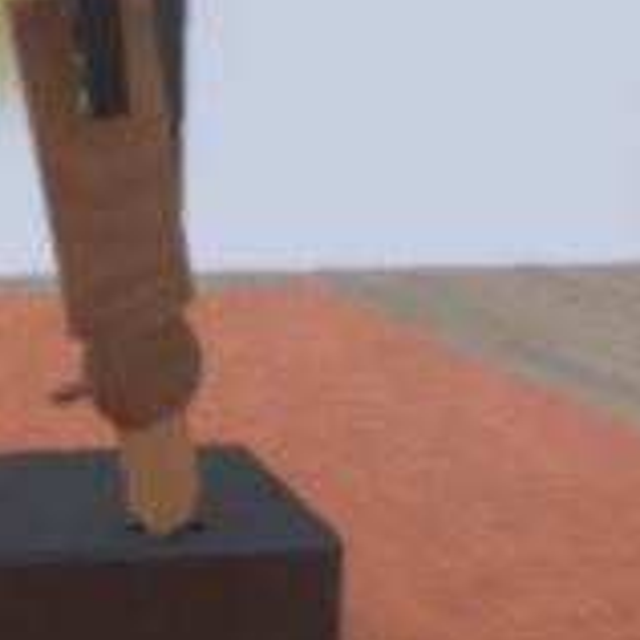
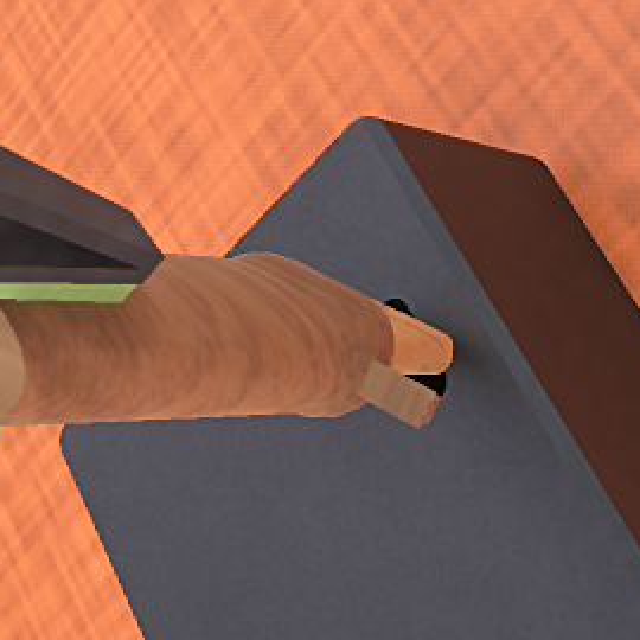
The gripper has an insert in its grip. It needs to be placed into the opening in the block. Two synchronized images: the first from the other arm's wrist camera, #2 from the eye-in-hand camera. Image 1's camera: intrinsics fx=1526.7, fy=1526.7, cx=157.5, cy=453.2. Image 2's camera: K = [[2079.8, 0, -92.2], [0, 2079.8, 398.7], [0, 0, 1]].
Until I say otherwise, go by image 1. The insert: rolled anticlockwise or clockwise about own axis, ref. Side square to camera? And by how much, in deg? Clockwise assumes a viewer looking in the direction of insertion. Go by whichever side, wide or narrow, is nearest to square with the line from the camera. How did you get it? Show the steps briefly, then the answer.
Across its tip, its midline runs from [151, 535] to [189, 515]
Square to the camera, that would run from [146, 529] to [194, 521]
So it's rolled about 36° anticlockwise
So: anticlockwise, 36°
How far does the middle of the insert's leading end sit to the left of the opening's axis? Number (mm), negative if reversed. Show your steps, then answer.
Tip at [170, 525], opening at [167, 527]
Gap along the axis ≈ 1.0 mm
Pushed straight in, it lands at [170, 532]
Its miss has a component of 2.9 px to the right
Scale that way ≈ 6.84 px/mm
Offset = 2.9 / 6.84 = 0.4 mm
So: -0.4
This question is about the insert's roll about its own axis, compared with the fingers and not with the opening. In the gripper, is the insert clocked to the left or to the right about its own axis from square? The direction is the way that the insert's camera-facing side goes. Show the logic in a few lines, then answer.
Across its tip, its midline runs from [151, 535] to [189, 515]
Square in the fingers, that would run from [146, 532] to [193, 519]
So it's rolled about 24° to the right
So: right
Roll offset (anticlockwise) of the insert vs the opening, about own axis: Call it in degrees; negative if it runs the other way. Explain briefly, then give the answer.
Across its tip, its midline runs from [151, 535] to [189, 515]
Matched to the opening, that would run from [146, 531] to [194, 519]
So it's rolled about 27° anticlockwise
So: +27
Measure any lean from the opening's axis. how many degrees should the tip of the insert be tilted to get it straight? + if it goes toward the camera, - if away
+9°
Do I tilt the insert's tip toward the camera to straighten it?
Yes.
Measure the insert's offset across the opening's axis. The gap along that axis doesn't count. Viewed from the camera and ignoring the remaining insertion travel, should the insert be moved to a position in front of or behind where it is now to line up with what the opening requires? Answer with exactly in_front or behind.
behind
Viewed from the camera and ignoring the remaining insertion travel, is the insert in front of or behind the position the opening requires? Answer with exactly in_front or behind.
in_front
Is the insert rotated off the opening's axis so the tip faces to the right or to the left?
right
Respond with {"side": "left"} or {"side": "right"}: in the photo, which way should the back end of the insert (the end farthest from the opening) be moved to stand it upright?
{"side": "right"}
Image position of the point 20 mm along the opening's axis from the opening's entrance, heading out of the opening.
[170, 394]
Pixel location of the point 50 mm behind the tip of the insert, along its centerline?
[112, 190]
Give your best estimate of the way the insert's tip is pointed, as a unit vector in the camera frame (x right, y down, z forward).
[0.16, 0.91, 0.39]
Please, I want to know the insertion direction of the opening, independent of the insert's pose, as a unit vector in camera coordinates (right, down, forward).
[-0.02, 0.97, 0.26]
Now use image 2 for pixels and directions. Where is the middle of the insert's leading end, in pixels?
[421, 335]
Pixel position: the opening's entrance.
[410, 350]
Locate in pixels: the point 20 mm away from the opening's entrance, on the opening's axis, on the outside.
[272, 330]
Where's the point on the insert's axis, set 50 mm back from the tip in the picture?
[131, 332]
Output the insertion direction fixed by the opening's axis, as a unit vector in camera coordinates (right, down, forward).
[0.79, 0.08, 0.61]
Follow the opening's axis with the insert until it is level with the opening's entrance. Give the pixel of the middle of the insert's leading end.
[427, 336]
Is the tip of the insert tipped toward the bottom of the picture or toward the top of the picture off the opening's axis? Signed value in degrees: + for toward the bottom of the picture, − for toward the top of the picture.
-4
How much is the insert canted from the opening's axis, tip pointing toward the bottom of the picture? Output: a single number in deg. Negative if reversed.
-4
